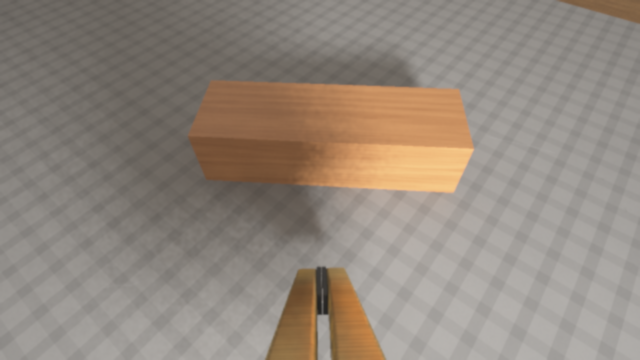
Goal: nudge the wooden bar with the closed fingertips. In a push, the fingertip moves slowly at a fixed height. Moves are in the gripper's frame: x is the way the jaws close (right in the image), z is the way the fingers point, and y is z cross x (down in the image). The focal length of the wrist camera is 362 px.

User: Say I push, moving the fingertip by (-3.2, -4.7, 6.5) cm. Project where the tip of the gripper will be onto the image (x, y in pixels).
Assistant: (252, 128)

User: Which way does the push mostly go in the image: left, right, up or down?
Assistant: up

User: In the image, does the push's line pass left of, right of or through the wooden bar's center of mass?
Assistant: Left of it

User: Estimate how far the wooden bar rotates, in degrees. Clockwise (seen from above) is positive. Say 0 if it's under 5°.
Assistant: 22

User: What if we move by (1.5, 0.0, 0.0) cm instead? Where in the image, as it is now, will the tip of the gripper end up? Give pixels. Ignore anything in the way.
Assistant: (361, 274)

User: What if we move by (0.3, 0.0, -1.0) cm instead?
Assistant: (329, 290)
